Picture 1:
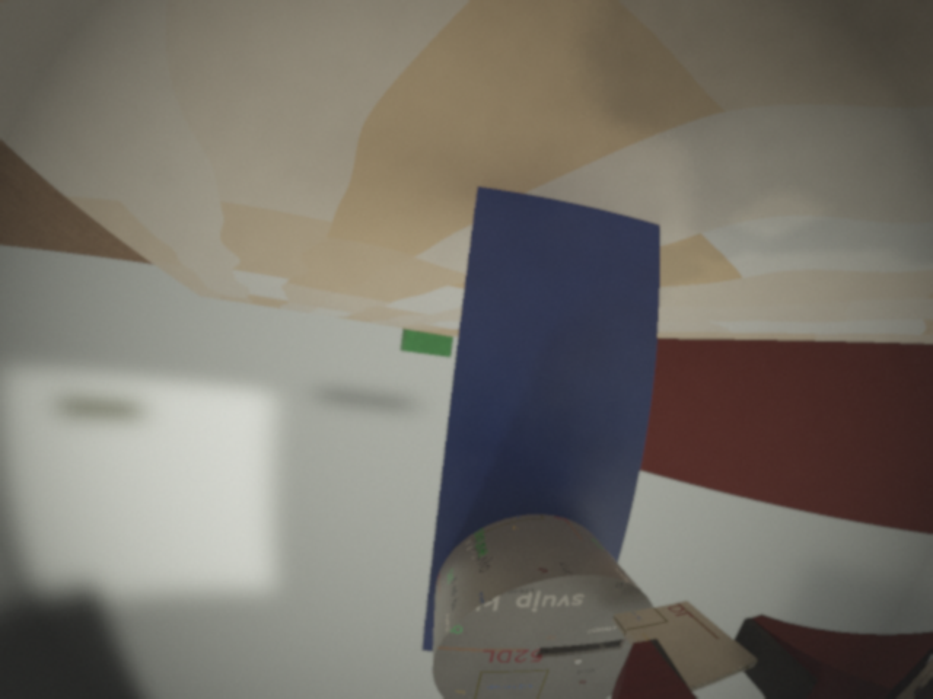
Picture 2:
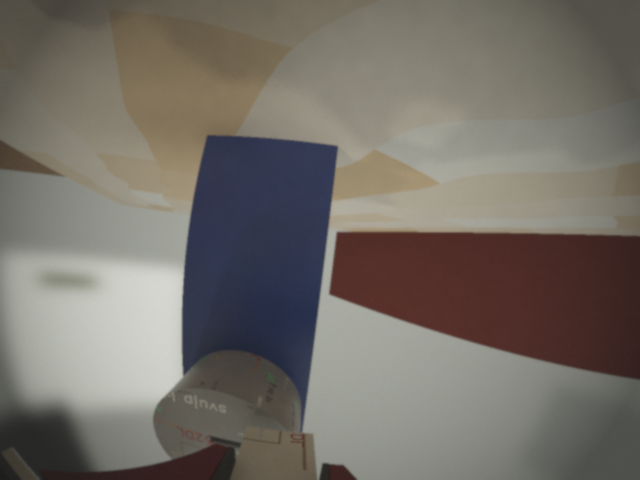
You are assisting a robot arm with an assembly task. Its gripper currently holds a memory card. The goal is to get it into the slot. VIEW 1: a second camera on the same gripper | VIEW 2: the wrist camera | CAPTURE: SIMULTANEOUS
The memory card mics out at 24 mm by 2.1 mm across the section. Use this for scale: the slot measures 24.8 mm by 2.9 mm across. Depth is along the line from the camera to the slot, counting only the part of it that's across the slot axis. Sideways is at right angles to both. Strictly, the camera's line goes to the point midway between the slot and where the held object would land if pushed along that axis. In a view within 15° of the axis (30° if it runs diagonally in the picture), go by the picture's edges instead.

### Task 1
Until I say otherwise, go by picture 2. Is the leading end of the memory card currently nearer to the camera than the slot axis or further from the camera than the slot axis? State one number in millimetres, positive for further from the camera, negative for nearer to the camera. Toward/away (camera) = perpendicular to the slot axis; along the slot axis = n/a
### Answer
-16.3

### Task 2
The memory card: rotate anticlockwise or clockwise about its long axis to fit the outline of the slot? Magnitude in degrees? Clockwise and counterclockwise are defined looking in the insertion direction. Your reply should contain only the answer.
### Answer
0 deg
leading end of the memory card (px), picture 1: (651, 610)
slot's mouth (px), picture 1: (582, 649)
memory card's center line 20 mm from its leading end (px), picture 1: (690, 651)
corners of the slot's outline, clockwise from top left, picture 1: (540, 649), (623, 640), (620, 647), (538, 656)
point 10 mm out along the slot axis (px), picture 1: (593, 672)
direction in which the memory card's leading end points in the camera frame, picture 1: [-0.07, 0.07, 1.00]
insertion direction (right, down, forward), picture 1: [-0.05, 0.04, 1.00]
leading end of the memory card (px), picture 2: (279, 432)
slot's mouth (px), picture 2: (239, 445)
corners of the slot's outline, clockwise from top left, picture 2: (209, 436), (270, 448), (269, 453), (210, 441)
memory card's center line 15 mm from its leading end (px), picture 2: (276, 459)
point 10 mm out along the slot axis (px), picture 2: (233, 462)
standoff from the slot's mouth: 2.8 mm
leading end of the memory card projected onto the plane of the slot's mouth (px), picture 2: (280, 427)
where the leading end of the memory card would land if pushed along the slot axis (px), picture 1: (646, 605)

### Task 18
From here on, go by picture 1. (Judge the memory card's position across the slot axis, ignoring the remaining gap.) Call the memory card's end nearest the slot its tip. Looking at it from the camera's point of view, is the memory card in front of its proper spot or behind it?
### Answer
front

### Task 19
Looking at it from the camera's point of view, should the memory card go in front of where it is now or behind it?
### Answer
behind
